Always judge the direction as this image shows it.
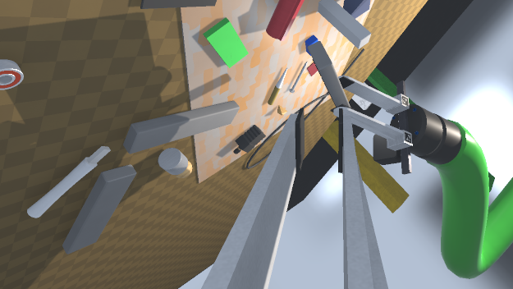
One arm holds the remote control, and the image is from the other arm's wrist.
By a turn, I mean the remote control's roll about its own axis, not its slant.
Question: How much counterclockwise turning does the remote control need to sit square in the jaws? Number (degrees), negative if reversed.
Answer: -25.5
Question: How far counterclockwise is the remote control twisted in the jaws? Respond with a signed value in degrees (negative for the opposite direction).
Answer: 25.5
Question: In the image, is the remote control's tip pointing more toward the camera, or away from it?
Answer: toward
